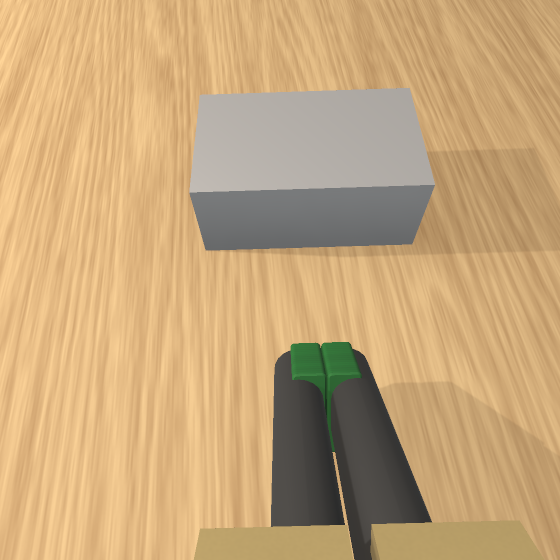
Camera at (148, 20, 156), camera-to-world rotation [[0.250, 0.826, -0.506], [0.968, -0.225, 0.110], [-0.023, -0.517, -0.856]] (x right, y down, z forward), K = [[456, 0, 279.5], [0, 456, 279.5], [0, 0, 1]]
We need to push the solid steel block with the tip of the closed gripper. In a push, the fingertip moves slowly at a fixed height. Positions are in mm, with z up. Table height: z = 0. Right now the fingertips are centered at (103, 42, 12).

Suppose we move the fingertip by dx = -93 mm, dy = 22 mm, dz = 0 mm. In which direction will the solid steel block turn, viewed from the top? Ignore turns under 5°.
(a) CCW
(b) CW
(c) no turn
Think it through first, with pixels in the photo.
The push goes from (320, 378) to (305, 163).
In the photo, it goes mostly up.
The center of mass is at (306, 170). Projected to the push's height, it's at (306, 179).
The push's line passes through the center of mass.
Pushing up, through the center of mass, slides it with almost no turn.
Answer: c

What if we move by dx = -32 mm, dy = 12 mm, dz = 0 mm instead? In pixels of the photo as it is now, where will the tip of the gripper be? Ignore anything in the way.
(326, 286)
